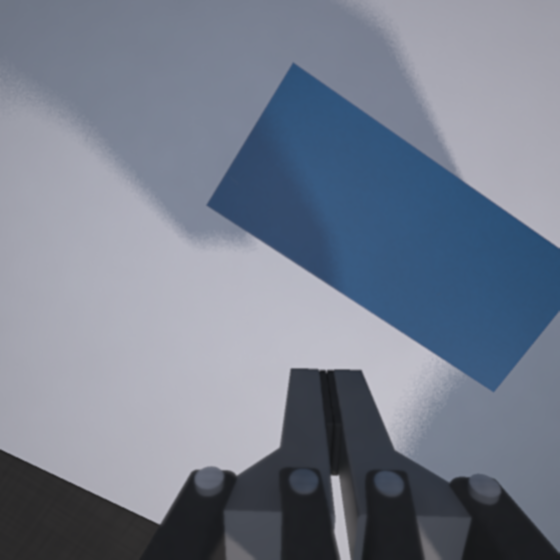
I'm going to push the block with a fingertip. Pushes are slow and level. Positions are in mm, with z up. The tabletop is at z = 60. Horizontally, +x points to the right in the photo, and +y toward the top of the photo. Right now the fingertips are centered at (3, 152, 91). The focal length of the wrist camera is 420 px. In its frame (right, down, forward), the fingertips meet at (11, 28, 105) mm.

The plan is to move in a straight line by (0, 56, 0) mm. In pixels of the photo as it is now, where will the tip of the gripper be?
(328, 157)

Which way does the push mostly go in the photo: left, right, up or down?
up

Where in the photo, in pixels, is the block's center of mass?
(379, 231)

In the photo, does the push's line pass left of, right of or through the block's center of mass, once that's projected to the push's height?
Left of it

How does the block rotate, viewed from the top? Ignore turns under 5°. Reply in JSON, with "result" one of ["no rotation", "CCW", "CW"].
{"result": "CW"}
